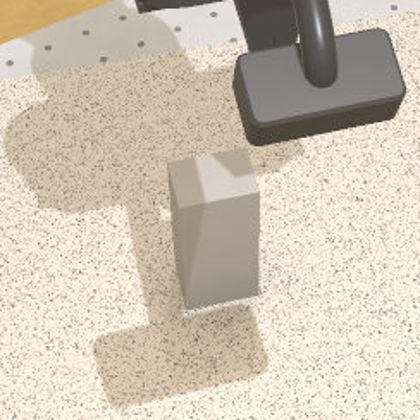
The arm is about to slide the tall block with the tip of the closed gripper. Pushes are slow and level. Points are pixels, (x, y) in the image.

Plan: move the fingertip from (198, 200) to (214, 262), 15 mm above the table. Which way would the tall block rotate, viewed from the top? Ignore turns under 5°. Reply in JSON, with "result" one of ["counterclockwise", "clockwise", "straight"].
{"result": "straight"}

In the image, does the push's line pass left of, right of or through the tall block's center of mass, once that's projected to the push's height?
Through it

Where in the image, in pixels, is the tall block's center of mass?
(215, 231)

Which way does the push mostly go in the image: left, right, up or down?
down
